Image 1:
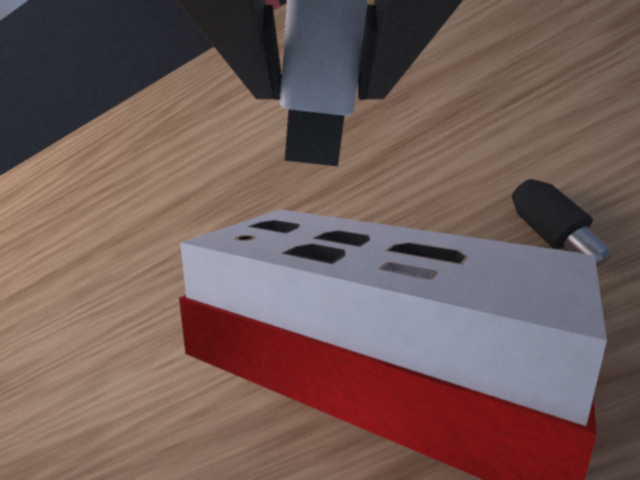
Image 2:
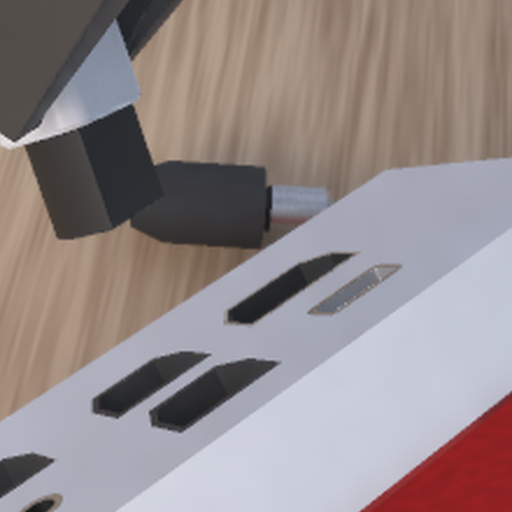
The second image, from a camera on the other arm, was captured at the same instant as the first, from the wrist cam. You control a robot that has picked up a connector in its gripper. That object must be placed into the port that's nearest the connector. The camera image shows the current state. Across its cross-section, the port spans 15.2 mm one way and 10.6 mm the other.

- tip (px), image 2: (108, 221)
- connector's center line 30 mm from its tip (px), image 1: (323, 42)
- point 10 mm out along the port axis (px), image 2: (174, 327)
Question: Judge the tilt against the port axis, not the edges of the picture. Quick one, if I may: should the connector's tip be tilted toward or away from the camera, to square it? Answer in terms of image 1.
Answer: Toward
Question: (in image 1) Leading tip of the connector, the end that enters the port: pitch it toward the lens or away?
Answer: Toward the lens
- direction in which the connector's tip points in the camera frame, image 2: [0.33, 0.94, 0.10]
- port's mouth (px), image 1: (317, 252)
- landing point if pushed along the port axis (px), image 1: (312, 251)
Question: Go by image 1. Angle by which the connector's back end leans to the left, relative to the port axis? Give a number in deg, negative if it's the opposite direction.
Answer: -6
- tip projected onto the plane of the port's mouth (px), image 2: (195, 399)
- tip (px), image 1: (311, 160)
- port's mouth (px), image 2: (206, 392)
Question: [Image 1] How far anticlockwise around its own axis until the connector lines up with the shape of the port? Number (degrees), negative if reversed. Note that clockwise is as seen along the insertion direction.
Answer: -31
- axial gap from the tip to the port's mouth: 26.8 mm
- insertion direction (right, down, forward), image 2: [0.44, 0.89, 0.15]
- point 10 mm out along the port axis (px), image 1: (317, 219)
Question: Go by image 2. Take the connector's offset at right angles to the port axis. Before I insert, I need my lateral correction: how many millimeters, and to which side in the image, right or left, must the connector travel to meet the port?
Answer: 1.8 mm, right
